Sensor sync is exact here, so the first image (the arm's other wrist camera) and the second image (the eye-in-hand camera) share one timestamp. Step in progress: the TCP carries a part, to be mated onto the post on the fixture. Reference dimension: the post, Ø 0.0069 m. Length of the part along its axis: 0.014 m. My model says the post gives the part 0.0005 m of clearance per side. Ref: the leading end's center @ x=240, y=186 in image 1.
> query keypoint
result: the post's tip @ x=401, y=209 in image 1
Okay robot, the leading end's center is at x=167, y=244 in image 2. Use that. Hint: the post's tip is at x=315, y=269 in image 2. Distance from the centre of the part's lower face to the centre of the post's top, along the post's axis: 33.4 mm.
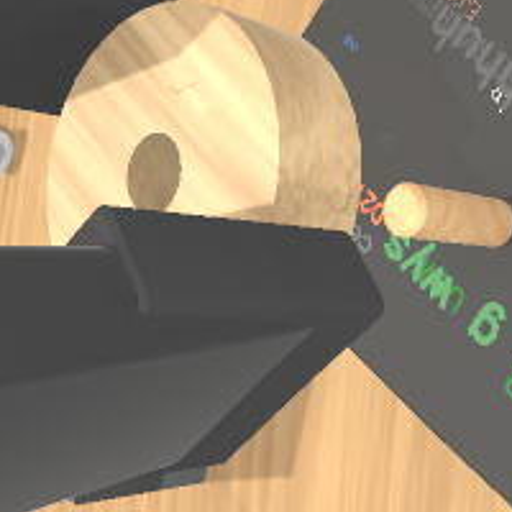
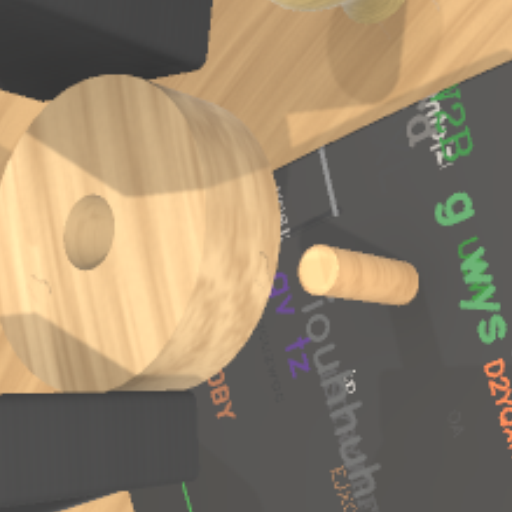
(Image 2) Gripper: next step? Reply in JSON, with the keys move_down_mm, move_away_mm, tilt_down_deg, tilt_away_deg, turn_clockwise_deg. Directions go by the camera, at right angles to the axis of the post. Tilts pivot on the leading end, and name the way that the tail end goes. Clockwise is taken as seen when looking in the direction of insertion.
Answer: {"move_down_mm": 0.0, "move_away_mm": 0.0, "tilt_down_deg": 0, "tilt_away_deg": 0, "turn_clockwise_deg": 0}
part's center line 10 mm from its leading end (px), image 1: x=180, y=177
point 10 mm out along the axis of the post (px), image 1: x=359, y=203
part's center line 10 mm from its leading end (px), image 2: x=113, y=236
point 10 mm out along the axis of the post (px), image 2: x=276, y=262
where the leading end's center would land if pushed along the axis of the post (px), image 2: x=315, y=269
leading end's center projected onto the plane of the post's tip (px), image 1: x=401, y=209
